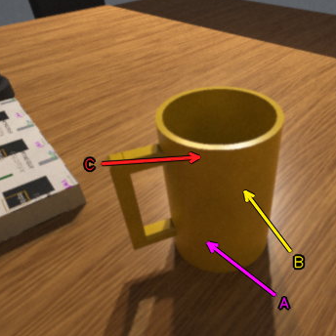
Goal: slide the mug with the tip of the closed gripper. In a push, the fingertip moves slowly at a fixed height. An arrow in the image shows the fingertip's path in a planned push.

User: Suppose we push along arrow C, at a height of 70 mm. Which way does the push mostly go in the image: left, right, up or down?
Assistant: right

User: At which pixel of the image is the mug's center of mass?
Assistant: [211, 191]

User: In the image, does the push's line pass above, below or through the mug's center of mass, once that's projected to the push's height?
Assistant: Through it

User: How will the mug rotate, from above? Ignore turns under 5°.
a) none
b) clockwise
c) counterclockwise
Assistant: a
